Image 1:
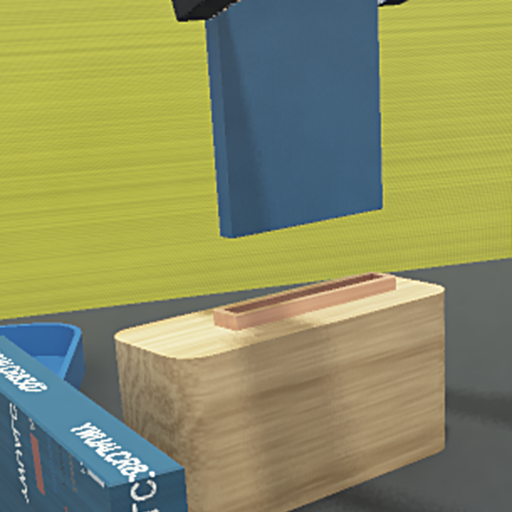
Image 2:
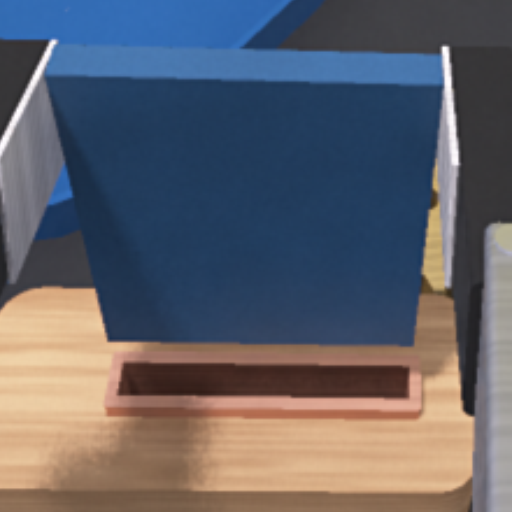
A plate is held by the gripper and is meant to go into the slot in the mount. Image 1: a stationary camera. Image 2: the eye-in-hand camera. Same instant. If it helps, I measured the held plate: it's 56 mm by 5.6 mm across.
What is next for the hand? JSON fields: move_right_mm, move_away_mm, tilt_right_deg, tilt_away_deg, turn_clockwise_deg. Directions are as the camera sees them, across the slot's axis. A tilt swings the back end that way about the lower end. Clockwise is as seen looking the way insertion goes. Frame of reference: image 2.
{"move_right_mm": 0.0, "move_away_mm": 0.0, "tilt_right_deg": 0, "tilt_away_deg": 0, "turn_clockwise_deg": 0}
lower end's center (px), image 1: (305, 222)
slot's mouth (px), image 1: (308, 292)
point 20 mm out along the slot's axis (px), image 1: (305, 223)
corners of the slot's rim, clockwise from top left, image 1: (222, 309), (371, 273), (386, 276), (236, 313)
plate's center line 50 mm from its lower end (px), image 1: (296, 37)
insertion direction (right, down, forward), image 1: [0.05, 0.94, 0.33]
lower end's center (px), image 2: (262, 329)
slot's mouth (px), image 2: (265, 380)
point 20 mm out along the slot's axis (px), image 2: (262, 330)
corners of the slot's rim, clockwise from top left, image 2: (122, 362), (409, 366), (409, 398), (116, 395)
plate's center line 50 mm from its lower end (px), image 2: (254, 174)
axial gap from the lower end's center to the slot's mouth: 20 mm
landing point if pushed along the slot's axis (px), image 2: (265, 380)
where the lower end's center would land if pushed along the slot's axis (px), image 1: (308, 292)
